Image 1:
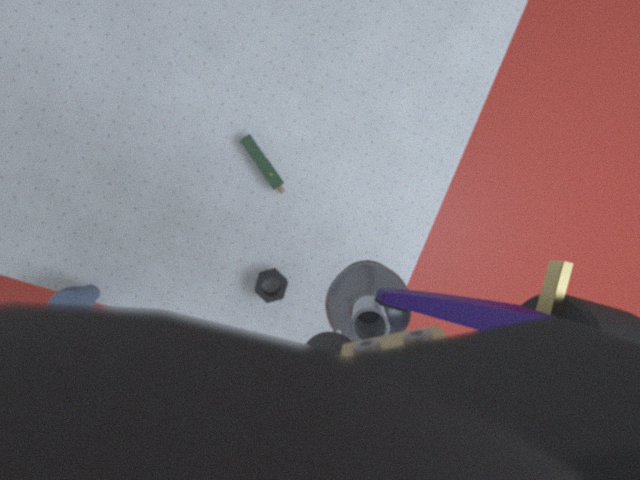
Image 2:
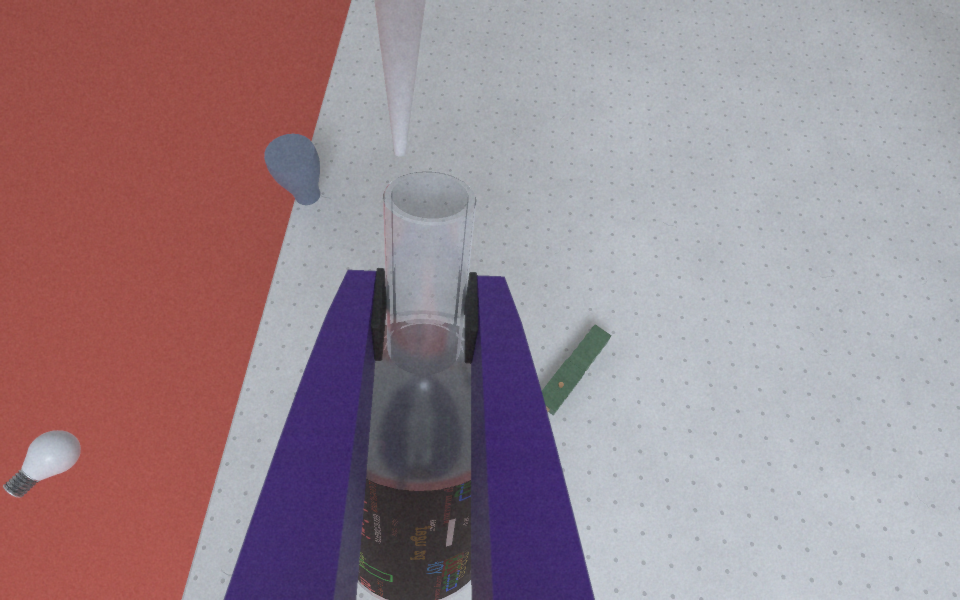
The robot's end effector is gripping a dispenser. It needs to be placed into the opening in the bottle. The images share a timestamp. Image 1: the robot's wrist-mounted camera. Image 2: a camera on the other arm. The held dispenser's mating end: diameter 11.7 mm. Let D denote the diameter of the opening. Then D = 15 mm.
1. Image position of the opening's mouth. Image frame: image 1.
[369, 326]
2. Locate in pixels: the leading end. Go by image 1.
[338, 332]
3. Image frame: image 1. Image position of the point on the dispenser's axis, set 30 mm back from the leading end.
[333, 350]
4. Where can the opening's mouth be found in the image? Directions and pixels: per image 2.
[430, 195]
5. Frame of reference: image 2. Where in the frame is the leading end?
[399, 153]
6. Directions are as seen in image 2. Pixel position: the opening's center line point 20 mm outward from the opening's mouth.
[434, 95]
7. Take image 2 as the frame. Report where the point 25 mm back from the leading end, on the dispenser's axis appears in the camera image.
[399, 28]
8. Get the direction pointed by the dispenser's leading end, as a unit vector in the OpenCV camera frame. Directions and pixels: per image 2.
[-0.09, 0.71, 0.70]
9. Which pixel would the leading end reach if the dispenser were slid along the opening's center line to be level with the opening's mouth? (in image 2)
[399, 157]
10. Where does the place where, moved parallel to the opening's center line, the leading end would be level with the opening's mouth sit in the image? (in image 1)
[338, 331]
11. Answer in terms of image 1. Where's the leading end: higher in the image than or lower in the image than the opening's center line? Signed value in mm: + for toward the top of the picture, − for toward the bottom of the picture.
-3
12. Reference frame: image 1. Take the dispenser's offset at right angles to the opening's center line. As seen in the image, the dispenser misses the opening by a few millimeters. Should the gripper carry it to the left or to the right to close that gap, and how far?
To the right, 15 mm
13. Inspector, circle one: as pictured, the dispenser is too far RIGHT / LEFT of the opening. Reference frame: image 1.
Left
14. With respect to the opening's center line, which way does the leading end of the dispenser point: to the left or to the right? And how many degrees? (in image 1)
Left, 0.3 degrees
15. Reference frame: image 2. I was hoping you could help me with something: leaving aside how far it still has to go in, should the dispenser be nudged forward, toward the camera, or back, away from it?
forward
